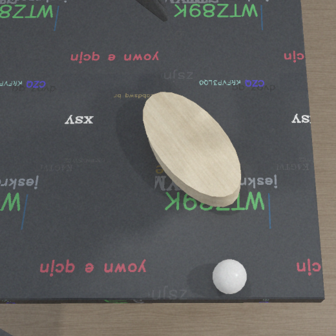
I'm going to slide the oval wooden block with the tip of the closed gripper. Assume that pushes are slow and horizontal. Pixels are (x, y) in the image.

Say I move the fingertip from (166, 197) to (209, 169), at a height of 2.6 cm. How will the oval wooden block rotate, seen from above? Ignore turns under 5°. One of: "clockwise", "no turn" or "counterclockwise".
counterclockwise
